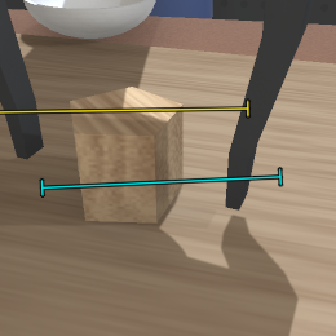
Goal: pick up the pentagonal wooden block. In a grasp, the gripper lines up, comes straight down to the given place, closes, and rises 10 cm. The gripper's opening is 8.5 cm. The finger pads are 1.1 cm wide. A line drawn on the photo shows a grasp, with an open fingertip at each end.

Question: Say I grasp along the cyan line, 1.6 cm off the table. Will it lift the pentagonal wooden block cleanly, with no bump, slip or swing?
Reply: Yes.
